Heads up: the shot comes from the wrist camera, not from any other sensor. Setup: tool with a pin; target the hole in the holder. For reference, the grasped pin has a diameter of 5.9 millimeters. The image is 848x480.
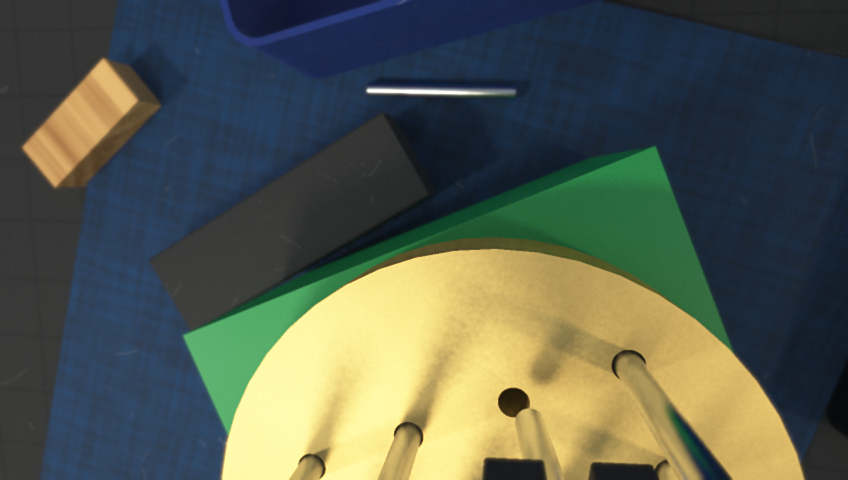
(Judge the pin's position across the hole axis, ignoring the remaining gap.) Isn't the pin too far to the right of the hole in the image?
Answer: Yes
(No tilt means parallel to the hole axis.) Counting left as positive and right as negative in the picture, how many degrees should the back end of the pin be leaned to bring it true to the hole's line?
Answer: 4°
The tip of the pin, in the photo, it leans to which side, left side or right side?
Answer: left
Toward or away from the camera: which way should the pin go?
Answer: Away from the camera
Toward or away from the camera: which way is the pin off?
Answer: Toward the camera
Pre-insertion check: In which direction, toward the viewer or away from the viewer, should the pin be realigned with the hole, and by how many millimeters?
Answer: Away from the viewer, 0.7 mm
